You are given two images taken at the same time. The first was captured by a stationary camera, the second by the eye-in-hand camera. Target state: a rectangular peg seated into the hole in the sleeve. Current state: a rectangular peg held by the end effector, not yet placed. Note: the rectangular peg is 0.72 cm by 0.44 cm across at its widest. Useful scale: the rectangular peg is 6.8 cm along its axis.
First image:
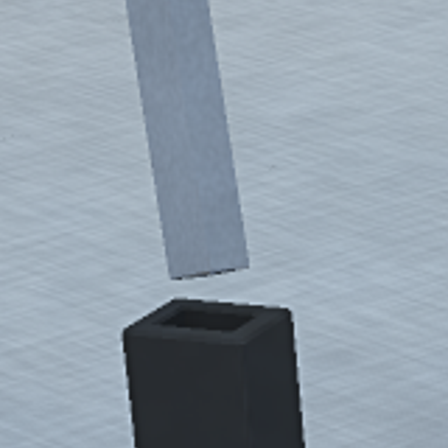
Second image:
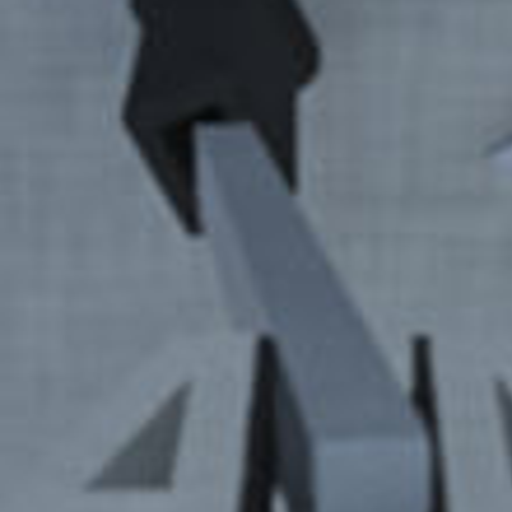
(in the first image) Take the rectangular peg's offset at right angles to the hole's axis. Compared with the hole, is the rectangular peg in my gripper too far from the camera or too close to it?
It's too far from the camera.
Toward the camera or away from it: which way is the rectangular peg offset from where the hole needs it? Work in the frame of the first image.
Away
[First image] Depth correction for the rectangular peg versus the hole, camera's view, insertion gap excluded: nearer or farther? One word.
nearer
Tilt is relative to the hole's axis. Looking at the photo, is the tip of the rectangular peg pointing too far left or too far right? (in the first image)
It's pointing too far right.
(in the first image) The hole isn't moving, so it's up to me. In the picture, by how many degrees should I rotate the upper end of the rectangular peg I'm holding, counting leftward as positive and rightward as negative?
-3°
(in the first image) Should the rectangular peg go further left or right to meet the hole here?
left
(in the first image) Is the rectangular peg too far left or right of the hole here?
right
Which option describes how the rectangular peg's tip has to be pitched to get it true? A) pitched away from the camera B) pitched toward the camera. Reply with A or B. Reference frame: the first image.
A
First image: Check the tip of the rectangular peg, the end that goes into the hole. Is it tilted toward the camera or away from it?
Toward the camera
